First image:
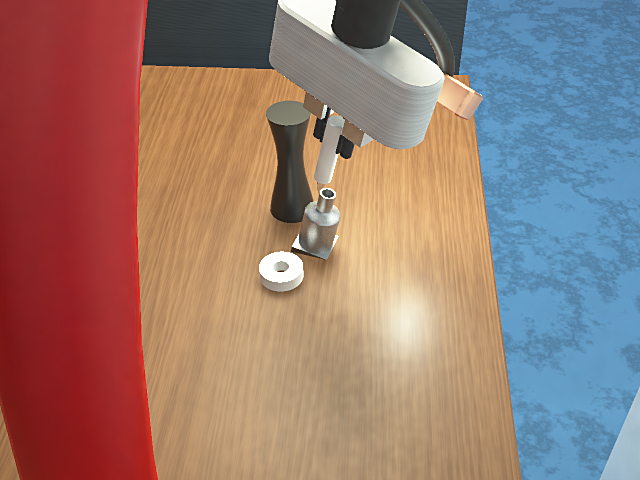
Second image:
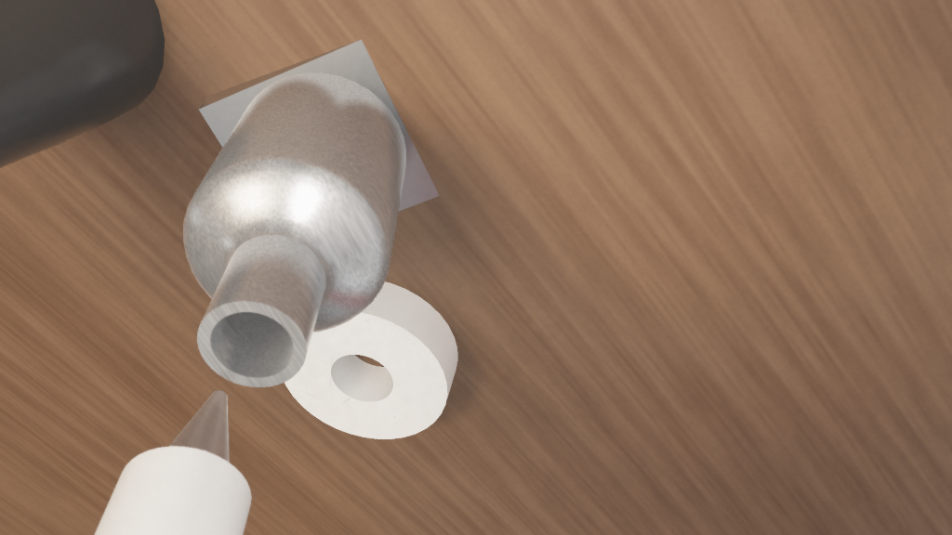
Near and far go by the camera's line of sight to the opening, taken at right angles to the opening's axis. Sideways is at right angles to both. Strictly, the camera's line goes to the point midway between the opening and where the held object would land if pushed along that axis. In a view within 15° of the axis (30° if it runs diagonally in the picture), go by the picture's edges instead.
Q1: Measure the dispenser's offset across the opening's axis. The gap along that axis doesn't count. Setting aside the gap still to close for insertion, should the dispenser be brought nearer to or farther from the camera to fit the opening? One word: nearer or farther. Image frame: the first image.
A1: farther
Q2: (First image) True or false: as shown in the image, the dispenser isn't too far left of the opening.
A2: False
